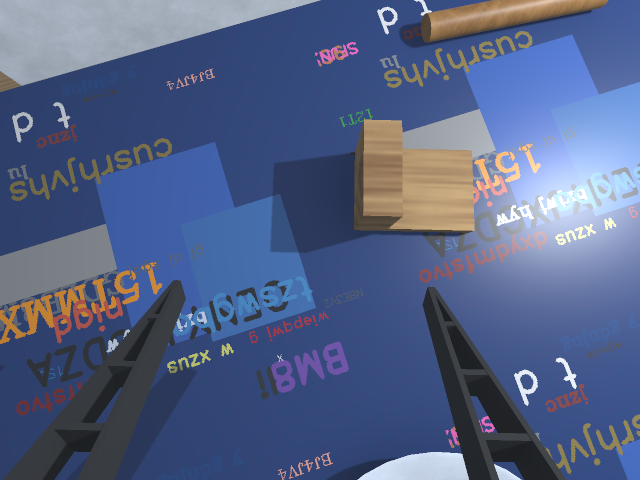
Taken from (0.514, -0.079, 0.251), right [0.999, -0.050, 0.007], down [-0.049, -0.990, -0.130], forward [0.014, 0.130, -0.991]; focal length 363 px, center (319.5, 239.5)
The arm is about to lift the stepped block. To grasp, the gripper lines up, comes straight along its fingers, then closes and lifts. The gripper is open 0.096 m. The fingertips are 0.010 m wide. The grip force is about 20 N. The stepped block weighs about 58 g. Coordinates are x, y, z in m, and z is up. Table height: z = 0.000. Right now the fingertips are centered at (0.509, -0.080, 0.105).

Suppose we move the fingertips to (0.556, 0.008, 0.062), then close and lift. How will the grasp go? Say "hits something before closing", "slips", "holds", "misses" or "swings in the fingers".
misses

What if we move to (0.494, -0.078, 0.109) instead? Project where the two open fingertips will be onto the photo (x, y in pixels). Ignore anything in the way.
(141, 286) and (389, 292)

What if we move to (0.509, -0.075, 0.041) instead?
(224, 279) and (391, 284)

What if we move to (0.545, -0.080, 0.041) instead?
(287, 285) and (454, 289)

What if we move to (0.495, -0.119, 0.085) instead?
(169, 378) and (388, 383)
